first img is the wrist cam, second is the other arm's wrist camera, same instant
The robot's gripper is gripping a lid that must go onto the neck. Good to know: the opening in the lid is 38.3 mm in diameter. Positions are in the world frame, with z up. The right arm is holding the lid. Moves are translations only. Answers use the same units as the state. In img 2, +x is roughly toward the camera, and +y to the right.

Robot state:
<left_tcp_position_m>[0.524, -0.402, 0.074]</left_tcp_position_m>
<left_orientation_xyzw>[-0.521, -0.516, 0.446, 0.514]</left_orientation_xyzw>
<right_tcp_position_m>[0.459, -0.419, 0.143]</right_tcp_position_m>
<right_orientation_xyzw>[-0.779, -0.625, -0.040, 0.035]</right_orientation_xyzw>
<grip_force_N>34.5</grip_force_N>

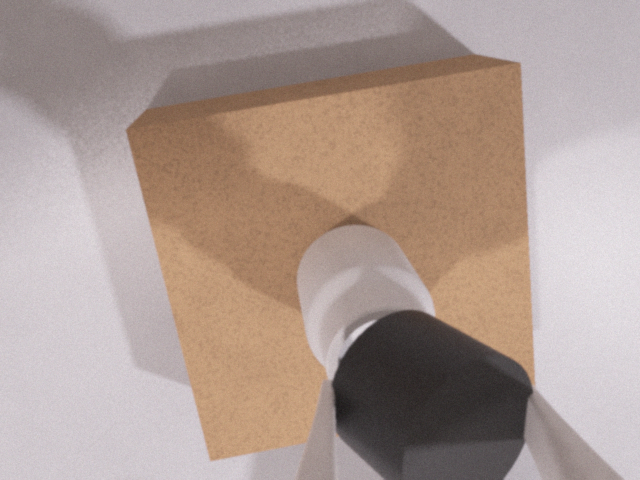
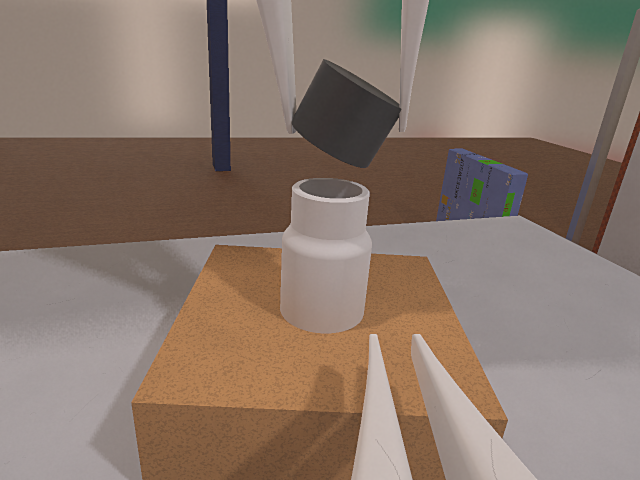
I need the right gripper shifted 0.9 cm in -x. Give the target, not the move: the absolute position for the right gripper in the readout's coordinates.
[0.450, -0.419, 0.143]
